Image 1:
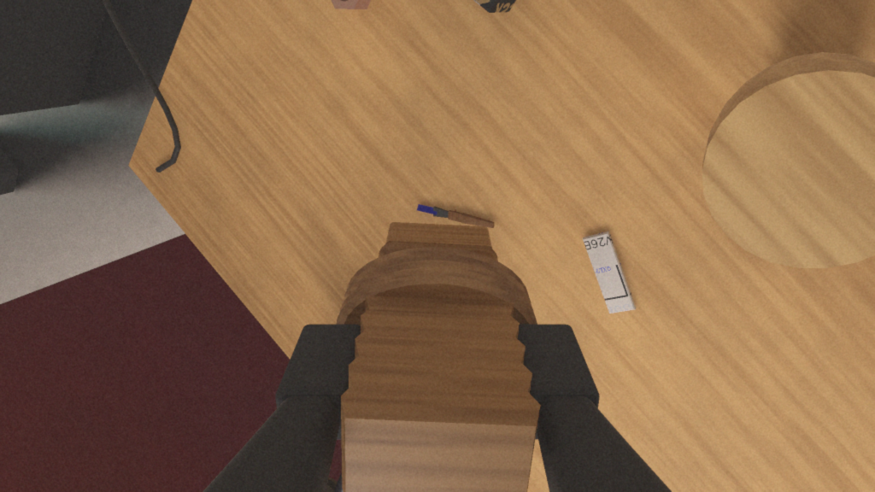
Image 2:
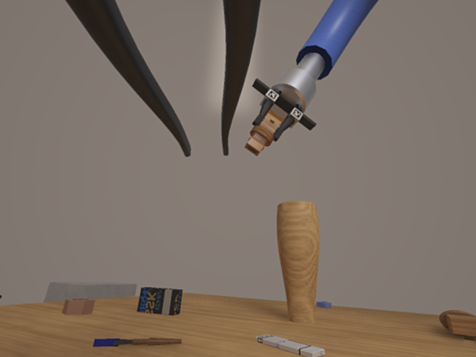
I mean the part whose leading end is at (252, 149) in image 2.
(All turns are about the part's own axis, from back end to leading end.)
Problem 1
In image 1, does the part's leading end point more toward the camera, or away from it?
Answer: Away

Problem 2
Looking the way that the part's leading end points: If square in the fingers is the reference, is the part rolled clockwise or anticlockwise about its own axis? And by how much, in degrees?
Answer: 3 degrees clockwise

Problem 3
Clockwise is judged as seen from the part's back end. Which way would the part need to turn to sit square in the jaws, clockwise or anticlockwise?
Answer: Anticlockwise

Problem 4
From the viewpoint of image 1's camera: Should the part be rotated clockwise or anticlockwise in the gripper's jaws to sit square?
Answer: Anticlockwise
